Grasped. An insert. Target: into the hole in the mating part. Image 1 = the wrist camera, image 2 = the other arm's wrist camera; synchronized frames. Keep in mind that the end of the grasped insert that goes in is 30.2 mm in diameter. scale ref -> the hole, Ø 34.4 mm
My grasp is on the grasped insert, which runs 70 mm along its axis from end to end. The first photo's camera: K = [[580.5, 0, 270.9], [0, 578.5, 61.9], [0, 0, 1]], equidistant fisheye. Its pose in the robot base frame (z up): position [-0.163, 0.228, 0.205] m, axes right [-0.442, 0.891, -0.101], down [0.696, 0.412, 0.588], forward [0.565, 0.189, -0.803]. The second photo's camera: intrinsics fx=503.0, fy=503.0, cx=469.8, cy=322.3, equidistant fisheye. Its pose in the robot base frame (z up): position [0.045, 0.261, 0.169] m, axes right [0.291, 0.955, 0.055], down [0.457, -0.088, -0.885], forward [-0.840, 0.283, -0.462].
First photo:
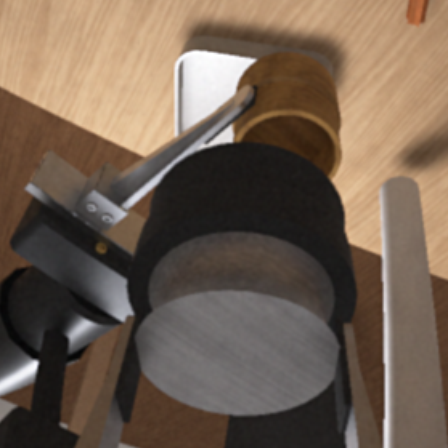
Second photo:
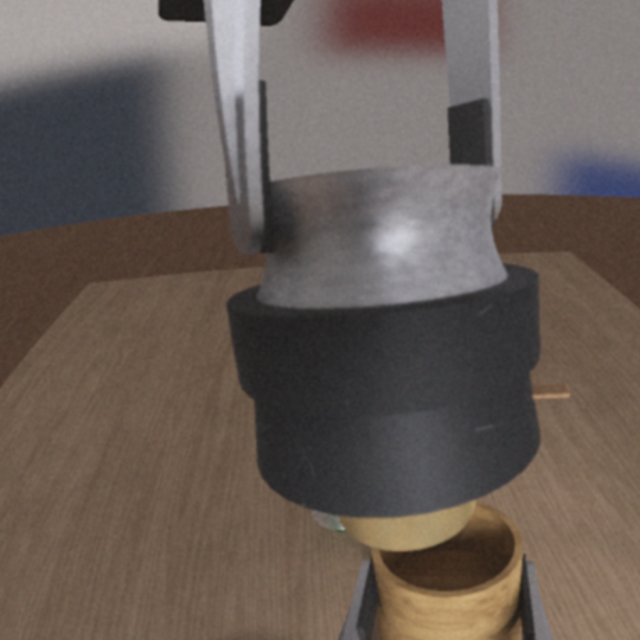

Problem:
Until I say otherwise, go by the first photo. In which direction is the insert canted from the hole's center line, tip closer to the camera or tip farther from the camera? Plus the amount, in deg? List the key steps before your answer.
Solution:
Tip at [249, 190]
50 mm back along its center line: [241, 301]
If it were straight, that would be at [240, 311]
The difference has a component of 9.6 px closer to the camera
At about 2.43 px/mm, that's 9.6 / 2.43 = 4.0 mm
Its back end leans asin(4.0 / 50) = 5° that way, so its tip points farther from the camera
Final answer: 5° farther
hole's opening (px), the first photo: [286, 156]
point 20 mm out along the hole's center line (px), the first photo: [286, 193]
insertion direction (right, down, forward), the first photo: [0.02, -0.45, 0.89]
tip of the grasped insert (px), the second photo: [406, 510]
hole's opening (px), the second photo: [446, 542]
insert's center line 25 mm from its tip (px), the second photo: [394, 407]
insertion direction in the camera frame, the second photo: [0.00, 0.95, 0.30]
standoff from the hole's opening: 17.5 mm
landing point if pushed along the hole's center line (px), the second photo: [411, 565]
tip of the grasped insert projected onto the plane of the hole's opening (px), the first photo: [251, 158]
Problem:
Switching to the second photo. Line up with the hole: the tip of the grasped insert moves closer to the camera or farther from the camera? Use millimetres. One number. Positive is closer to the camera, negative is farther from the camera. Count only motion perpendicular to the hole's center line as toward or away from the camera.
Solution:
-8.0
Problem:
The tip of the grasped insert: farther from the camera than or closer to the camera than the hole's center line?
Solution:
closer
